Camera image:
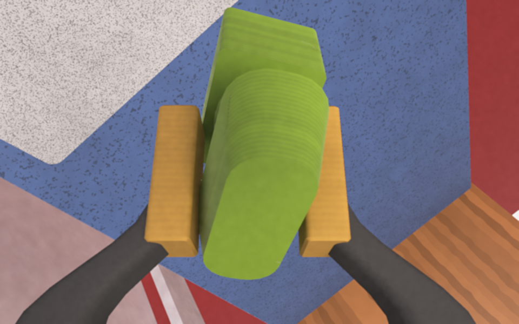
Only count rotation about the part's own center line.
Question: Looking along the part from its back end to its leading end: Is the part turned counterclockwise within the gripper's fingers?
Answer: No
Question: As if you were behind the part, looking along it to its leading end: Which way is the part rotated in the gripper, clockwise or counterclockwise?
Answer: Clockwise
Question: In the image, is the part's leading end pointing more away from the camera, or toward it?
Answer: Away
